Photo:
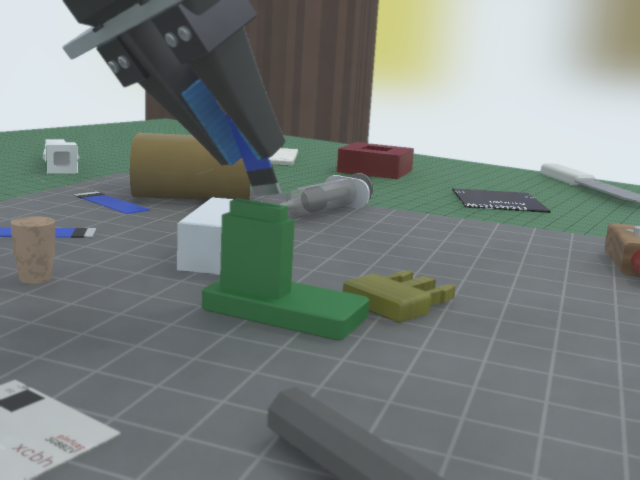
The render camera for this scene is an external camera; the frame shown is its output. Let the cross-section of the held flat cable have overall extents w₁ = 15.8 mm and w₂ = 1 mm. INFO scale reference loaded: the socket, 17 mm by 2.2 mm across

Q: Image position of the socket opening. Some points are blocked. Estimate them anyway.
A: (258, 203)
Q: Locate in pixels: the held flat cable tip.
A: (268, 194)
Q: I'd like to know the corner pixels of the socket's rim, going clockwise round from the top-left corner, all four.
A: (236, 200), (239, 199), (281, 206), (278, 207)
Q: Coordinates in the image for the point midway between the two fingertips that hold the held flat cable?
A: (253, 155)
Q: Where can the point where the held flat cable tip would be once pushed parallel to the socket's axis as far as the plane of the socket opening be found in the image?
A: (268, 200)
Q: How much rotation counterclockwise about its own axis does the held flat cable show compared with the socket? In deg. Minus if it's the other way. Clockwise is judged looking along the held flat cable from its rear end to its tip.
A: -25
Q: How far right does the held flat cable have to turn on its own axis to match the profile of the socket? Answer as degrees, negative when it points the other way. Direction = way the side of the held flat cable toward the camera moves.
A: 25
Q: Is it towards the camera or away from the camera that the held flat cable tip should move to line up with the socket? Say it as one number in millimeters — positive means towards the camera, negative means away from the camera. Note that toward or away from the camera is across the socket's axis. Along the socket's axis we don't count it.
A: 5
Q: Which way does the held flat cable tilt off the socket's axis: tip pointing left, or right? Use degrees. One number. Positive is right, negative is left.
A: 22
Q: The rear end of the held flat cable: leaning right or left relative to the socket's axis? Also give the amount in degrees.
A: left, 22°
